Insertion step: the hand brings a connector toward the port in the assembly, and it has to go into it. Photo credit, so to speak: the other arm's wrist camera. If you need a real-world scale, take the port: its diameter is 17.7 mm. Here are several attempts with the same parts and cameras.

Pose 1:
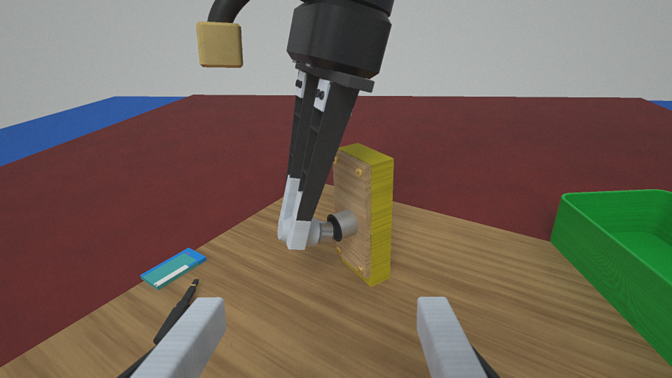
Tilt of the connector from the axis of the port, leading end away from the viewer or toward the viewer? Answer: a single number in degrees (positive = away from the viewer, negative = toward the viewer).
0

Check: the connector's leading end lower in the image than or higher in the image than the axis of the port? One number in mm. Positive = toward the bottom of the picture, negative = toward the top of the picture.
3.0

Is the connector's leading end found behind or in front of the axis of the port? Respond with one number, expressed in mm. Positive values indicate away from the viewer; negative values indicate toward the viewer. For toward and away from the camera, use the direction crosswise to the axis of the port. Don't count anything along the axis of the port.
2.0
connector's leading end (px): (331, 233)

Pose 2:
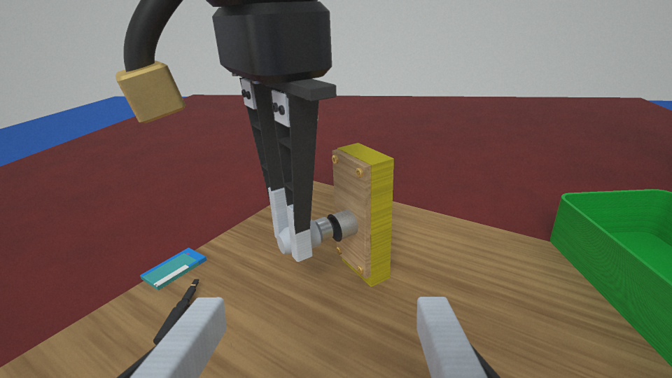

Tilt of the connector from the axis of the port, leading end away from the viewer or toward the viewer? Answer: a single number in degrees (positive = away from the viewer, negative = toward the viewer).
0

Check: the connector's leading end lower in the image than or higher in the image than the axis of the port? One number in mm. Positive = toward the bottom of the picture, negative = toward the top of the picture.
-2.0

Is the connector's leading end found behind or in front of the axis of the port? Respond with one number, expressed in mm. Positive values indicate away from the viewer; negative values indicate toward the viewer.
-1.2
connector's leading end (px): (330, 226)

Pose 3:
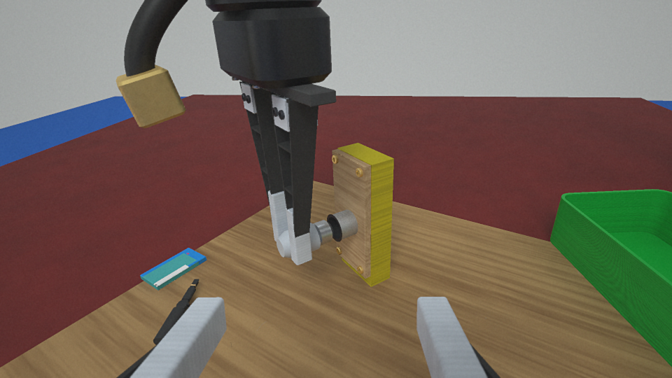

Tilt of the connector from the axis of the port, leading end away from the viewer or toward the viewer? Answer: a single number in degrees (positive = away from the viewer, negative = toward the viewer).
0

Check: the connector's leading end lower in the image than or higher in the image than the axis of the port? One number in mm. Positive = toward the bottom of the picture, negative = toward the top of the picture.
0.0

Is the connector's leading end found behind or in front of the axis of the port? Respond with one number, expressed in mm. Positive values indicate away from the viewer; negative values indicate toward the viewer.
0.0
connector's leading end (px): (329, 229)

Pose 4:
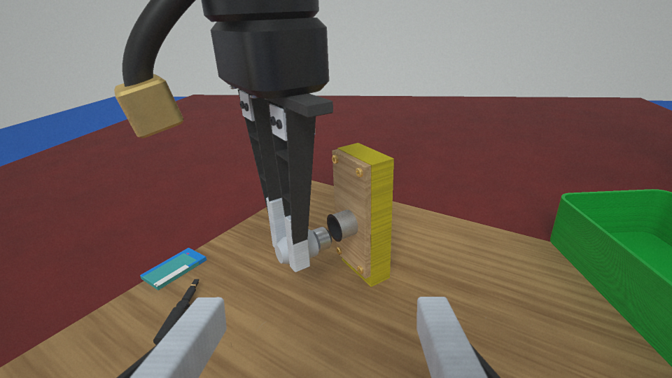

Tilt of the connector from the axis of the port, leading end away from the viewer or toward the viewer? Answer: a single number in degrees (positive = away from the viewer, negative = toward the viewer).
1

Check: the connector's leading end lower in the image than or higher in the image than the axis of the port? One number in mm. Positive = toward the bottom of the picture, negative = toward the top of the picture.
4.4

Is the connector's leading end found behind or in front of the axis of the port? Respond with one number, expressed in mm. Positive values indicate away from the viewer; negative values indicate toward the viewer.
2.9
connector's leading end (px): (327, 236)

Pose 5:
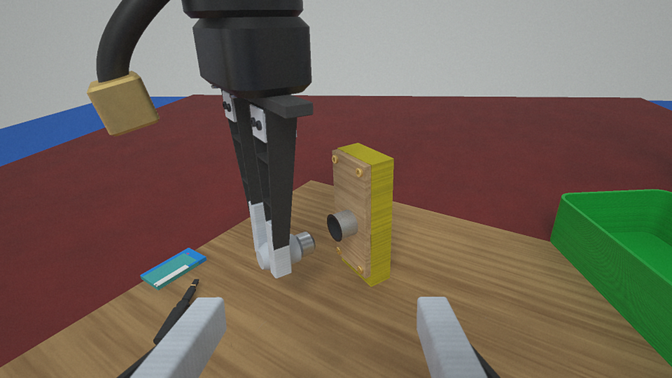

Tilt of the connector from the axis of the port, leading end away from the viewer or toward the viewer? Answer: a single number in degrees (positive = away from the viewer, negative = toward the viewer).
2

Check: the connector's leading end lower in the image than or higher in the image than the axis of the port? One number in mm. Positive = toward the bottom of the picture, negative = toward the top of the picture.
3.5

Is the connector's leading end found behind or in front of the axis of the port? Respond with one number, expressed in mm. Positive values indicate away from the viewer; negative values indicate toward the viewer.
2.6
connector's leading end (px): (311, 241)

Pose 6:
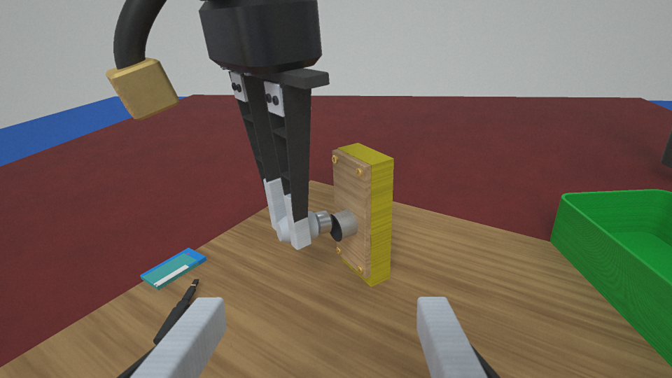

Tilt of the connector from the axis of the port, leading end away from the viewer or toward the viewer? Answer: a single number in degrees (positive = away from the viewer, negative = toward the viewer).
-2

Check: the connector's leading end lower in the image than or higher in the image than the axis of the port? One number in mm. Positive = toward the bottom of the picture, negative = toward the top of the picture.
-6.3

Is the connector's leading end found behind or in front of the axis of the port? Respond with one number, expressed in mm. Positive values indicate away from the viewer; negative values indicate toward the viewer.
1.2
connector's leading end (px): (329, 220)

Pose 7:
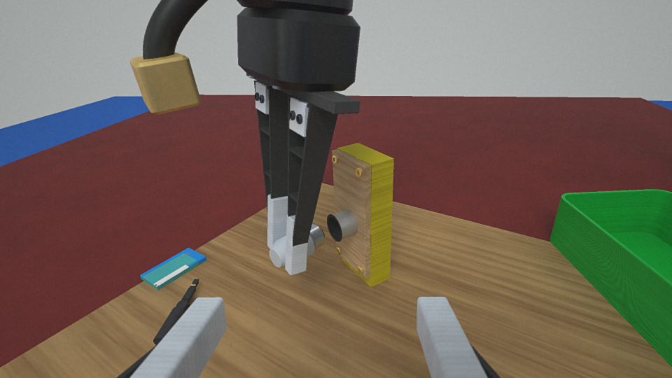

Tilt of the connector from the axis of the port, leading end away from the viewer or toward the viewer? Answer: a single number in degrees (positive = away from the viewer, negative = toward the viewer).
10

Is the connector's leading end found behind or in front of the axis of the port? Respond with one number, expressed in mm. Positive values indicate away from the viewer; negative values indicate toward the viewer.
0.1
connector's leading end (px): (319, 233)

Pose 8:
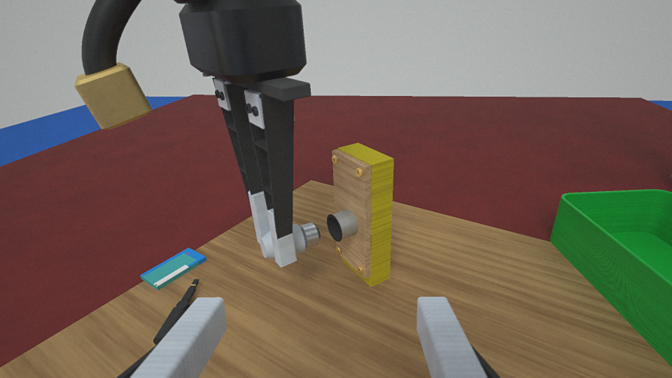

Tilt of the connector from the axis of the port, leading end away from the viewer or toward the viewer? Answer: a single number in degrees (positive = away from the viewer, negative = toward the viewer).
-1

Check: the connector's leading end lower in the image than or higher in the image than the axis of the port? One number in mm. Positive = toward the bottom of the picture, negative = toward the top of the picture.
-1.0

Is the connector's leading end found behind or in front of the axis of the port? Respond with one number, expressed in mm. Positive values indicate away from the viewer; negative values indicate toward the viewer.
-4.7
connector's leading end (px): (316, 233)
